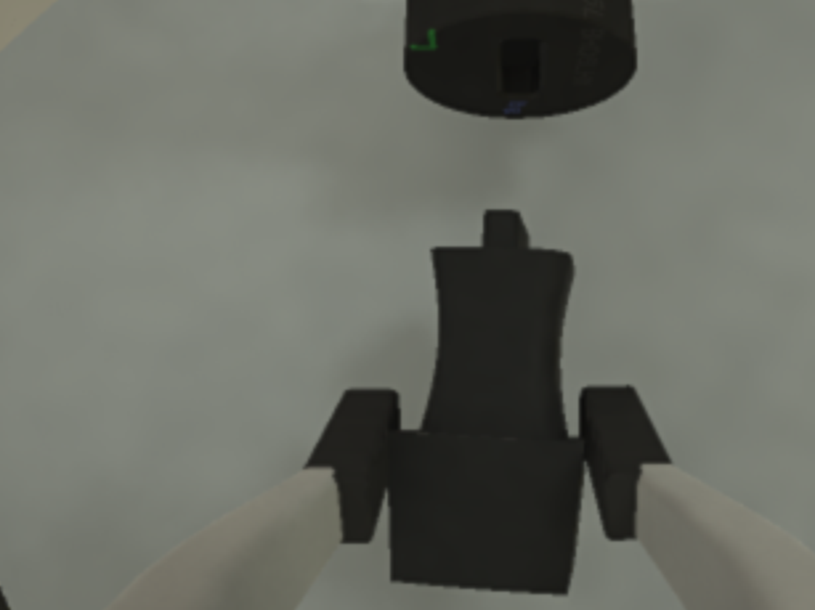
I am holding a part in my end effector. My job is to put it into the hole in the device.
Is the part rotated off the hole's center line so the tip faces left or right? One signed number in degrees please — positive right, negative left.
4
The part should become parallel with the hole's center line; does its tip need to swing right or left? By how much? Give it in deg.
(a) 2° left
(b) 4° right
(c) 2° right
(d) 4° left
d
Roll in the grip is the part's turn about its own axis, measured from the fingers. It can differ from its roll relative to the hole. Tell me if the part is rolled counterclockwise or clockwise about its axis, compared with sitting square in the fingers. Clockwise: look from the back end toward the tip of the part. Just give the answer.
counterclockwise
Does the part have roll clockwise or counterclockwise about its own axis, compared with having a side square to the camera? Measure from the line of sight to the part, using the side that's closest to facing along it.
counterclockwise
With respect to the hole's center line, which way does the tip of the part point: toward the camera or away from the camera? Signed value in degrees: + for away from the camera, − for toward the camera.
-4
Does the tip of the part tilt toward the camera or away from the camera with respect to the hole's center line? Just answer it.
toward
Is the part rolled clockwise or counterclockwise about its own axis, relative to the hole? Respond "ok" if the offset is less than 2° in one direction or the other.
counterclockwise
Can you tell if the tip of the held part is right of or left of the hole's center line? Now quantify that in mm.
left, 2.5 mm
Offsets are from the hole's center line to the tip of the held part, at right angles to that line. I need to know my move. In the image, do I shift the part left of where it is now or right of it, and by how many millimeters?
Right of it, 2.5 mm
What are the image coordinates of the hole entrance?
(520, 71)
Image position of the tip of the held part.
(508, 223)
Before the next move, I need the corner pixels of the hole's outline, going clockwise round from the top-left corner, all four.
(500, 41), (543, 40), (538, 97), (500, 98)
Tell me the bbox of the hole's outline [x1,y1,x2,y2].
[500, 40, 543, 98]
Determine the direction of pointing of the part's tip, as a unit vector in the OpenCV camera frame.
[0.05, -0.98, 0.18]
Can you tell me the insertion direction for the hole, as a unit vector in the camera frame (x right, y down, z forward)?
[-0.02, -0.97, 0.26]
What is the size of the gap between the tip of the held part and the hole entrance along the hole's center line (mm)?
27.4 mm
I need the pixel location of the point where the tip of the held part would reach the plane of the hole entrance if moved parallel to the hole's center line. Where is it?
(505, 72)
